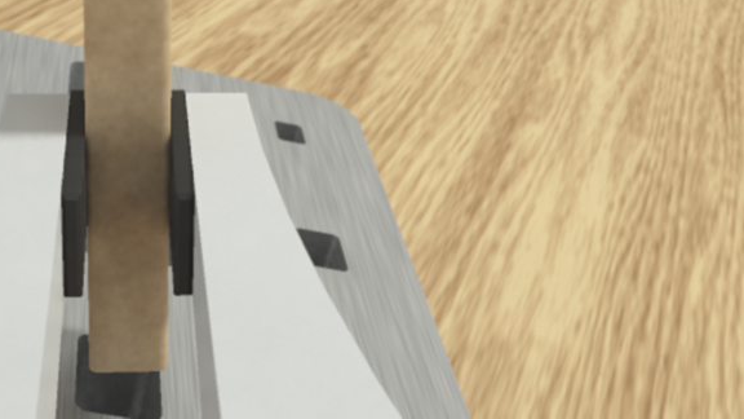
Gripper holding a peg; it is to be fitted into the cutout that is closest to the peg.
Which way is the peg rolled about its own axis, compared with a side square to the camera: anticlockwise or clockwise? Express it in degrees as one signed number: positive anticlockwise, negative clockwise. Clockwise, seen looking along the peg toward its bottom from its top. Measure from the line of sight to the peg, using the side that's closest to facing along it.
0
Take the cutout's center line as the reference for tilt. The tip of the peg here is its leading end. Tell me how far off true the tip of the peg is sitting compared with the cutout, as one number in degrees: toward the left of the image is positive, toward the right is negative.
-13°
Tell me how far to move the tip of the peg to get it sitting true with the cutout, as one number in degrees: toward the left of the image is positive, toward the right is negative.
13°
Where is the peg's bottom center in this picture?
[128, 336]
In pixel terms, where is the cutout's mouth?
[118, 376]
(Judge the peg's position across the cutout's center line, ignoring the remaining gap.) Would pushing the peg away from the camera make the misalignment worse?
Yes
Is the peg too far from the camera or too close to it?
Too far from the camera, by 0.9 mm.
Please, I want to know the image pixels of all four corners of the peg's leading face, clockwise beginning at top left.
[91, 303], [164, 302], [167, 371], [88, 372]
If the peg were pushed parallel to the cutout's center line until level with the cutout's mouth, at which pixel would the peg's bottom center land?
[118, 371]
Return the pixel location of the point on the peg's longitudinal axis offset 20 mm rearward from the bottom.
[128, 190]
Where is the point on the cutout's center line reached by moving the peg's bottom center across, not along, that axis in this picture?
[128, 340]
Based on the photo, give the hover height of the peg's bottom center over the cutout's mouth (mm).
5.2
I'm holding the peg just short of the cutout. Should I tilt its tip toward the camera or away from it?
Toward the camera.
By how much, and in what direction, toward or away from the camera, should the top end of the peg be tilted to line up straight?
2° away from the camera
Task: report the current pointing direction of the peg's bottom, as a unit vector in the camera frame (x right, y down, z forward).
[-0.03, 0.92, 0.40]
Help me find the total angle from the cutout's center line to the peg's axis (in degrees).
13
